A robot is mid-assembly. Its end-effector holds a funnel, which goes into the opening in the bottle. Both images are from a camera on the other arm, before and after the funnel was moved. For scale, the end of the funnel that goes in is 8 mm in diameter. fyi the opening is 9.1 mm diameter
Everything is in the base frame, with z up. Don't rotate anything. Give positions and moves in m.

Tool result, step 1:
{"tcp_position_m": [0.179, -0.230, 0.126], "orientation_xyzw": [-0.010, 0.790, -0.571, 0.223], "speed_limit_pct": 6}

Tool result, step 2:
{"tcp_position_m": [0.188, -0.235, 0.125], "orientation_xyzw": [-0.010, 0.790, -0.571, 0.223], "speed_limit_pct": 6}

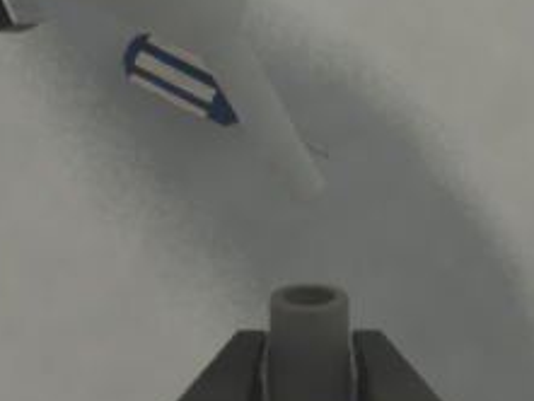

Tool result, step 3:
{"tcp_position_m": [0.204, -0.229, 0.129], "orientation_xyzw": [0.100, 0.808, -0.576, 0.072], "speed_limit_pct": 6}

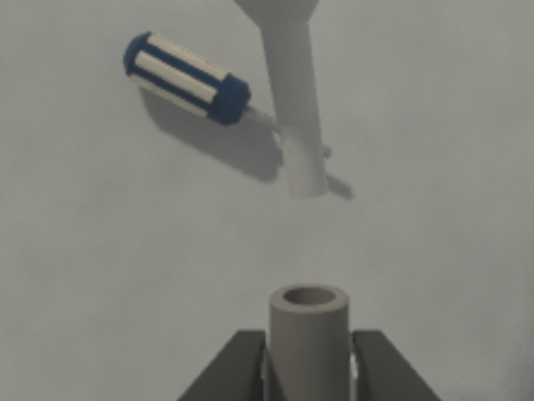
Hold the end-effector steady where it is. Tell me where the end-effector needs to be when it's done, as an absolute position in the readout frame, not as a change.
[0.204, -0.229, 0.129]
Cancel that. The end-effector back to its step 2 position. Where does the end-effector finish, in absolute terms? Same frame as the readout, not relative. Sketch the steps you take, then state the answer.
Now at [0.204, -0.229, 0.129]
Move by [-0.016, -0.006, -0.004]
x: 0.204 - 0.016 = 0.188
y: -0.229 - 0.006 = -0.235
z: 0.129 - 0.004 = 0.125
Final answer: [0.188, -0.235, 0.125]
